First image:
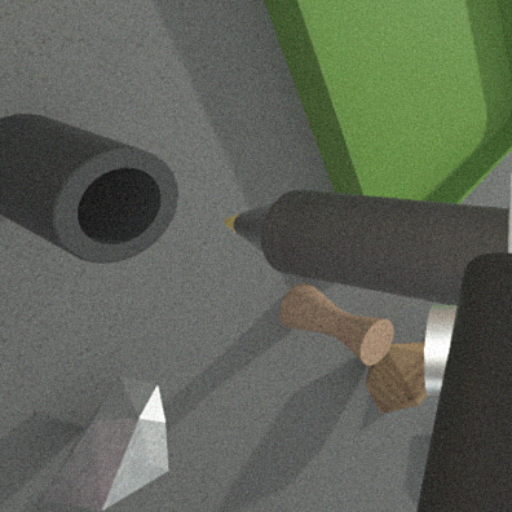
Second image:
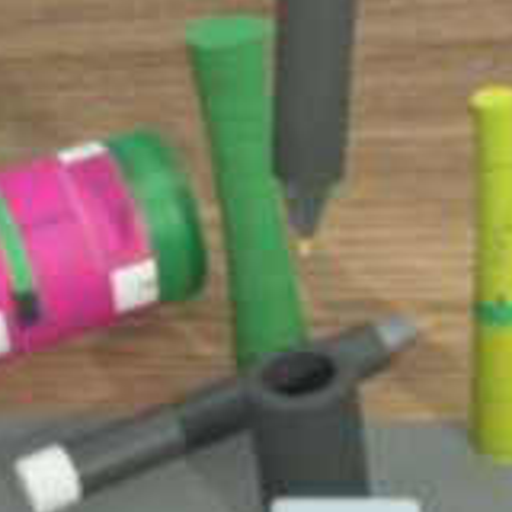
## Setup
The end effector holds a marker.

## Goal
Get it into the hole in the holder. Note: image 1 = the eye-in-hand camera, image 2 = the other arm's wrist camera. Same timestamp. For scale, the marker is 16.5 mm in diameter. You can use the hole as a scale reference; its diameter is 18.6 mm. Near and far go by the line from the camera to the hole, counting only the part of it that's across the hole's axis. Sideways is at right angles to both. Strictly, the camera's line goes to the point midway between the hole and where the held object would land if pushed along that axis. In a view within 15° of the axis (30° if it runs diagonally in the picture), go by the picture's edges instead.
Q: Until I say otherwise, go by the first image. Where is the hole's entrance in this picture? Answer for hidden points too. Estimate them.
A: (121, 206)
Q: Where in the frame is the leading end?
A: (227, 221)
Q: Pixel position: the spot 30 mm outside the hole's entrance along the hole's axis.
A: (195, 238)
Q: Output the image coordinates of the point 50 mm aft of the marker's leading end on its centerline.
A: (411, 247)
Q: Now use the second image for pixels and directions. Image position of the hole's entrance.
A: (299, 373)
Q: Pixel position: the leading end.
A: (303, 254)
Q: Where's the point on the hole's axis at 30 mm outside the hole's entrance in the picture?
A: (284, 266)
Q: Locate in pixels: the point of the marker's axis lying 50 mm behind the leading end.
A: (314, 43)
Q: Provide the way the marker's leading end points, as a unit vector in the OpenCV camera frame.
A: [-0.04, 0.83, 0.56]
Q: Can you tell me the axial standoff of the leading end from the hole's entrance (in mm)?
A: 34.7 mm
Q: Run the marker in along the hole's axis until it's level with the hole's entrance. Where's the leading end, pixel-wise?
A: (319, 379)
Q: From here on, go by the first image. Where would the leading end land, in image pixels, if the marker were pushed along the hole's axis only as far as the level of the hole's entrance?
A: (140, 186)
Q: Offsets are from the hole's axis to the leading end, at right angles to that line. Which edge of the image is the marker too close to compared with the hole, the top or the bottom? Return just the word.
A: top
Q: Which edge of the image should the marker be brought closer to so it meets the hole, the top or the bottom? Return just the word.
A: bottom
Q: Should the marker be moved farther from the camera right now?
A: No
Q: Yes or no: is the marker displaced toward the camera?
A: No
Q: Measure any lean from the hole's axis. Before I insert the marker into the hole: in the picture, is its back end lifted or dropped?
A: Lifted
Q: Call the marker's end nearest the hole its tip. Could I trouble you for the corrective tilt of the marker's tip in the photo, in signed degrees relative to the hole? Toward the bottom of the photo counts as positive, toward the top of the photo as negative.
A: -8.3°
